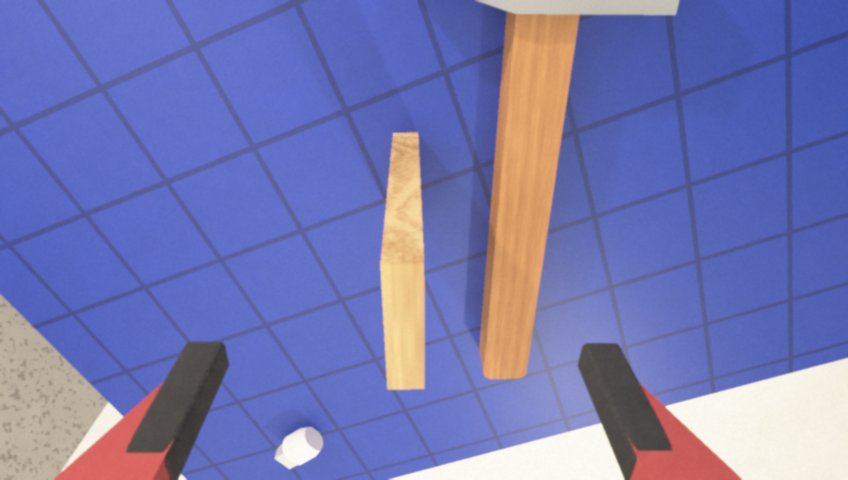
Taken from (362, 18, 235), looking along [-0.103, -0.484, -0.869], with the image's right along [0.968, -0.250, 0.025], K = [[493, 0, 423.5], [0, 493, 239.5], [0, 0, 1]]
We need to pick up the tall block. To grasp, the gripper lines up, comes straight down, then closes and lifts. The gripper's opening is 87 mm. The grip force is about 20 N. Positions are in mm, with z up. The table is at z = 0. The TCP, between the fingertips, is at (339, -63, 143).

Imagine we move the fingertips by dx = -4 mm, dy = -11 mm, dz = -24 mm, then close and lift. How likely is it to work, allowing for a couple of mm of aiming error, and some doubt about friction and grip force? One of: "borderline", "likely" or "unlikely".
borderline

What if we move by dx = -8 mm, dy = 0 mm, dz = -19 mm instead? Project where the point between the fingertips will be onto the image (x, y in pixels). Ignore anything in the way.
(379, 312)

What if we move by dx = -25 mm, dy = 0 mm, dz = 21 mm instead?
(295, 445)

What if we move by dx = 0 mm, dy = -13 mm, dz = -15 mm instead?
(417, 349)
